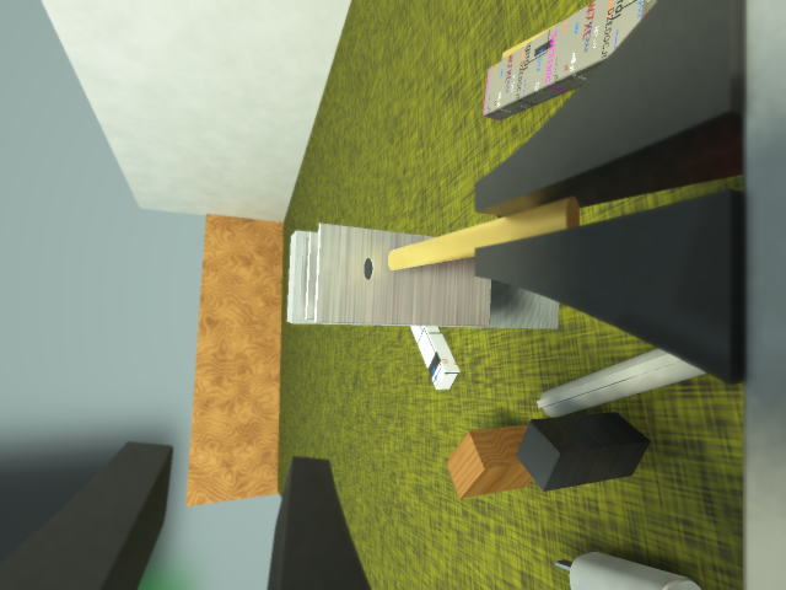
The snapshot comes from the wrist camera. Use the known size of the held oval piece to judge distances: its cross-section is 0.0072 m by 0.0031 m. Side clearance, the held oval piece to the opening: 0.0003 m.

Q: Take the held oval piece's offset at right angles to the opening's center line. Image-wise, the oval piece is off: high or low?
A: High
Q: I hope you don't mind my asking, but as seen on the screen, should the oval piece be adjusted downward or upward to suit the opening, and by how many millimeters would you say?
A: Downward, 1 mm
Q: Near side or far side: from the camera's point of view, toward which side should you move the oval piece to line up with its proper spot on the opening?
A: Near side
